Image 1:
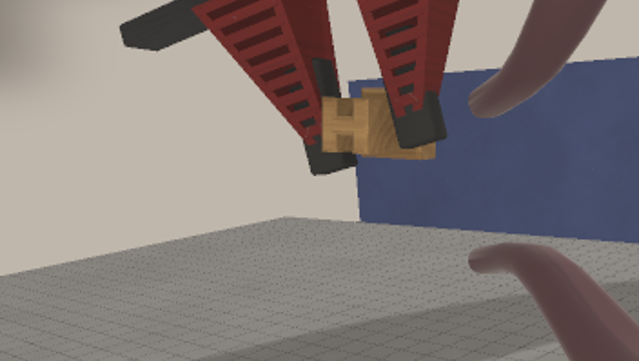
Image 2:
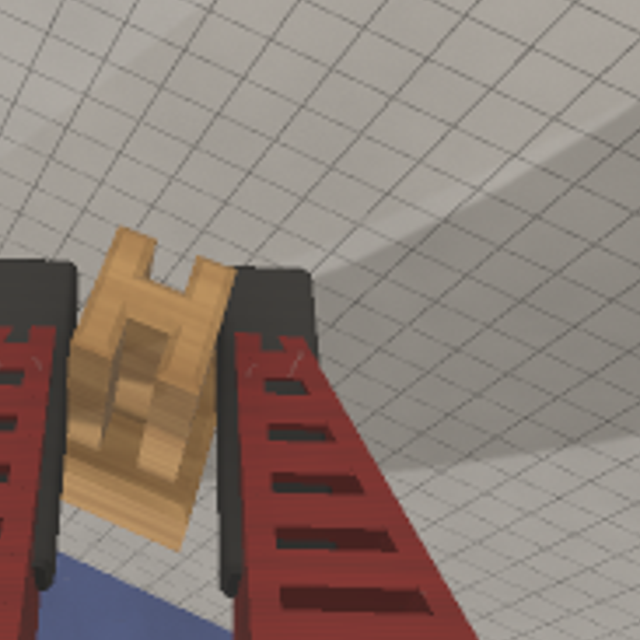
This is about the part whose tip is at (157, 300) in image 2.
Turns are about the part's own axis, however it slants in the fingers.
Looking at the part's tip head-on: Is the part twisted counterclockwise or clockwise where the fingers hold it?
clockwise
